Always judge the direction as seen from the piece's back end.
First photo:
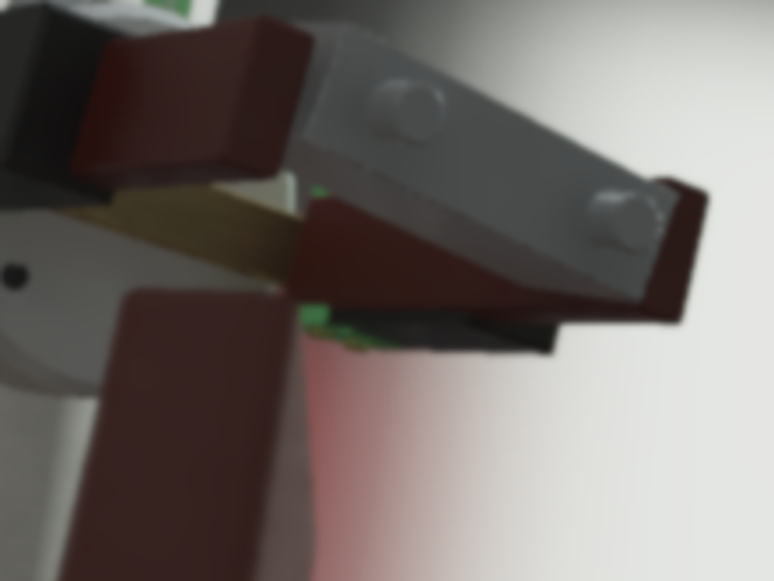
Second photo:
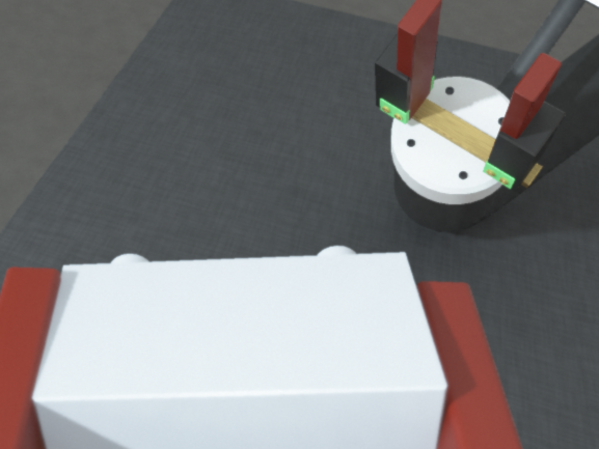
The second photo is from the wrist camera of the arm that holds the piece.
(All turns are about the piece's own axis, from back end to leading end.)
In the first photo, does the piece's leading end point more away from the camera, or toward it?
Toward

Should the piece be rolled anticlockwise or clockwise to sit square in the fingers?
Clockwise
